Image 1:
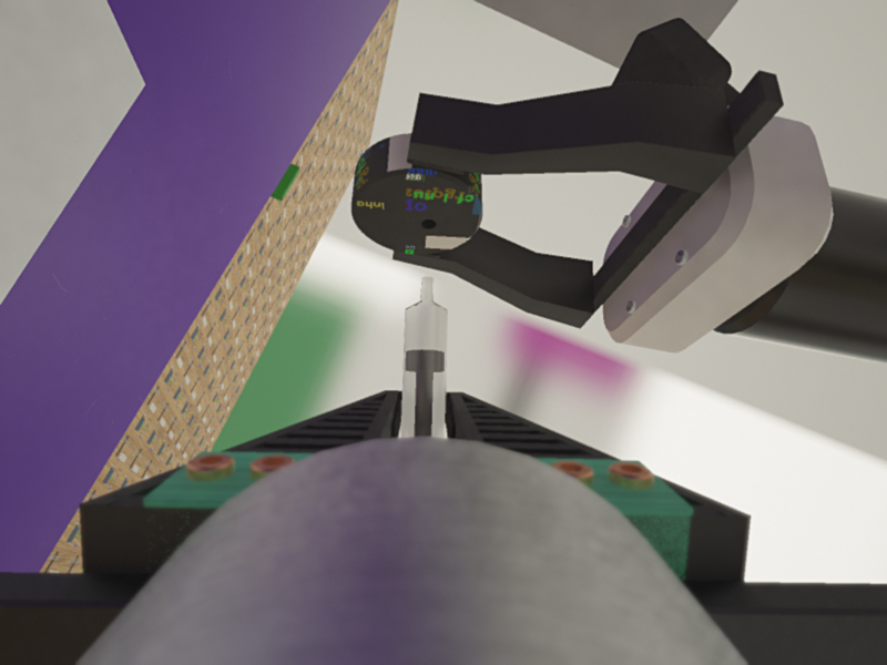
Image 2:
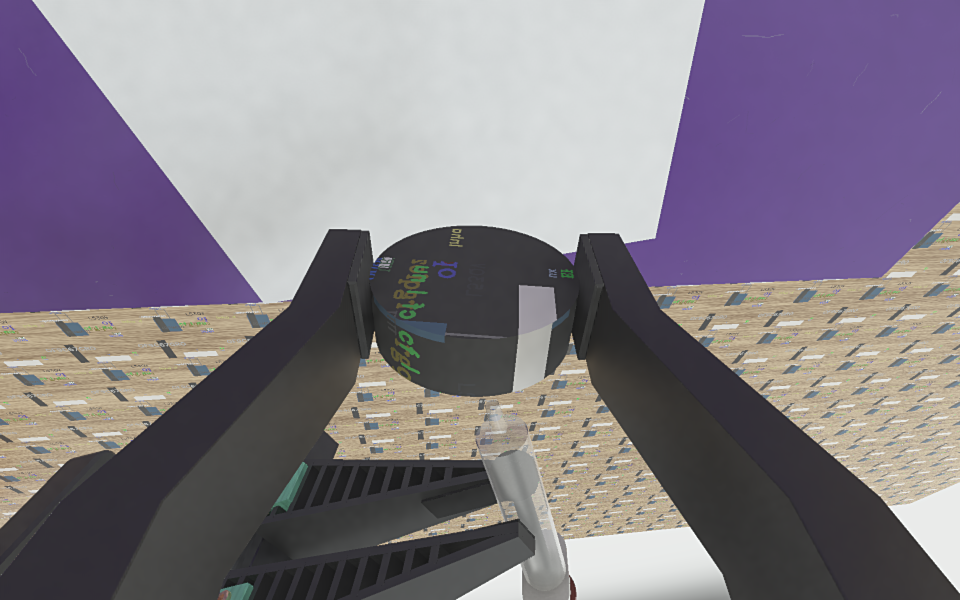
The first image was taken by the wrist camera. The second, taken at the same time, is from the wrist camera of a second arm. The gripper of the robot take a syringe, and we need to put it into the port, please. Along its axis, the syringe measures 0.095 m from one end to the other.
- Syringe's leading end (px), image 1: [427, 277]
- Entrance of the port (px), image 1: [428, 224]
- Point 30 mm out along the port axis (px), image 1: [426, 299]
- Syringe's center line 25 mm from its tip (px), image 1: [425, 351]
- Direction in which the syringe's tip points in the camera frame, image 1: [0.02, -0.98, 0.18]
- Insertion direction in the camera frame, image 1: [0.01, -0.90, 0.45]
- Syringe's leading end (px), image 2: [492, 405]
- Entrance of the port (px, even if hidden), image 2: [484, 342]
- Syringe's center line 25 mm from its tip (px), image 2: [512, 467]
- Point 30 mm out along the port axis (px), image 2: [479, 429]
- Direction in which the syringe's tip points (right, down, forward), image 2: [-0.24, -0.81, -0.54]
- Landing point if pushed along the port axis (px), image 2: [496, 343]
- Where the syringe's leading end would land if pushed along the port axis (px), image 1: [428, 229]

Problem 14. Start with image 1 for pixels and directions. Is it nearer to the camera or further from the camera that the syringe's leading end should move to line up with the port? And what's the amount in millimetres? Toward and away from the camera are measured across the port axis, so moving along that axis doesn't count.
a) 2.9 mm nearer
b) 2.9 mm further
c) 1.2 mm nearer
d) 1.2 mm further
a

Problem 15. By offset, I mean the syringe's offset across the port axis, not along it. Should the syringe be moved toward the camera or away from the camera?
toward the camera

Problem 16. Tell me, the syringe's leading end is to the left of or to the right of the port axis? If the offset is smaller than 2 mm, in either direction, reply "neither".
neither

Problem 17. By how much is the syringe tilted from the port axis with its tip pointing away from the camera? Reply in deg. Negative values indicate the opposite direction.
-16

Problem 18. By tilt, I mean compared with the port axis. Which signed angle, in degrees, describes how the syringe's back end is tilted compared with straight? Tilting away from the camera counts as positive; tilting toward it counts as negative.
+16°

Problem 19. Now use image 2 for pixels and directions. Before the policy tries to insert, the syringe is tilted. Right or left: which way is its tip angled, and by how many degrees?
Left, 16 degrees

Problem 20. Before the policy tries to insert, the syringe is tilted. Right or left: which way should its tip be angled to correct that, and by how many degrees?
Right, 16 degrees
